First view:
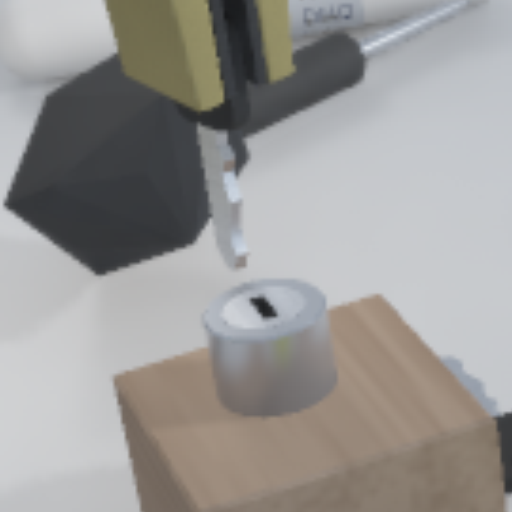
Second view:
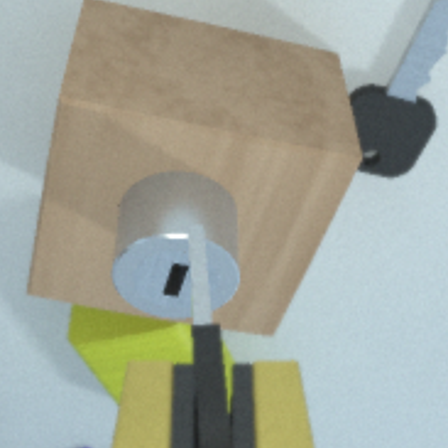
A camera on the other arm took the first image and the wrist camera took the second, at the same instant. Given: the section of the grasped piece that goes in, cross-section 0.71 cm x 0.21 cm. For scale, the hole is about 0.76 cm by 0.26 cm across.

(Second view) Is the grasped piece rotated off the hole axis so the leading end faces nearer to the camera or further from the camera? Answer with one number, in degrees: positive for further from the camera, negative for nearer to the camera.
5

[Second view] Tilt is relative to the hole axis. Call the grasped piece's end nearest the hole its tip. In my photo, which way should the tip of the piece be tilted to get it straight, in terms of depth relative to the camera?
Toward the camera

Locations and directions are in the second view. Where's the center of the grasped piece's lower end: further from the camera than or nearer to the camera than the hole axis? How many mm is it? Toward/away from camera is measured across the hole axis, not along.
Nearer, 12.3 mm

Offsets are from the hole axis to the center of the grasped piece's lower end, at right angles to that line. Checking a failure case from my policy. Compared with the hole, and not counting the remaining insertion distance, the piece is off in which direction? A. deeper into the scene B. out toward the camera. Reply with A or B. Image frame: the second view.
B

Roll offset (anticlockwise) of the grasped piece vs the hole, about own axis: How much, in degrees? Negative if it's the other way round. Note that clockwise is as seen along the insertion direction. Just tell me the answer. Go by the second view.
15

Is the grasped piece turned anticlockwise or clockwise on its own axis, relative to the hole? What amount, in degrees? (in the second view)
Anticlockwise, 15°

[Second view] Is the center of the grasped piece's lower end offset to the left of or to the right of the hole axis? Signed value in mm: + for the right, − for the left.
2.6

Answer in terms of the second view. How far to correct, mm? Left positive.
2.6 mm

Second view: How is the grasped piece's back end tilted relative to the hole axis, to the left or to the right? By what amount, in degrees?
Right, 3°

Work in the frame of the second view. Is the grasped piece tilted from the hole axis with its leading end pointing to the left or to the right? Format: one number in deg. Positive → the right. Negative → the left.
-3

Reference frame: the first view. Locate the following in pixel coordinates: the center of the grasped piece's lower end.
(236, 267)

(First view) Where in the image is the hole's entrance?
(263, 307)

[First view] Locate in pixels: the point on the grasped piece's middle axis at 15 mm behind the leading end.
(222, 179)

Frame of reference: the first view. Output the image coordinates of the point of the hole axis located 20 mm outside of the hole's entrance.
(244, 193)

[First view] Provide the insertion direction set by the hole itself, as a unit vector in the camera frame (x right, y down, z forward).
[0.18, 0.85, 0.49]

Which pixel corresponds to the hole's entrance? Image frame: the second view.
(175, 280)

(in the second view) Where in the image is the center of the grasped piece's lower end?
(194, 231)

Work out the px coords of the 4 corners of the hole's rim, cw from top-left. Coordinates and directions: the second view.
(172, 262), (189, 265), (178, 297), (162, 294)

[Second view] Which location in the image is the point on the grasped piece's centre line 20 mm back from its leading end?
(203, 336)

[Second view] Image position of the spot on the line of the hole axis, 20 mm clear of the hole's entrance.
(171, 389)

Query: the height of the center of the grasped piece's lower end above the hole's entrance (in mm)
1.5 mm

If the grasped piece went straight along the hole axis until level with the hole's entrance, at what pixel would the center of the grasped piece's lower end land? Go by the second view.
(195, 223)

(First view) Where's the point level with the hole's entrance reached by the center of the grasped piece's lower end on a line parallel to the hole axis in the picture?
(238, 275)
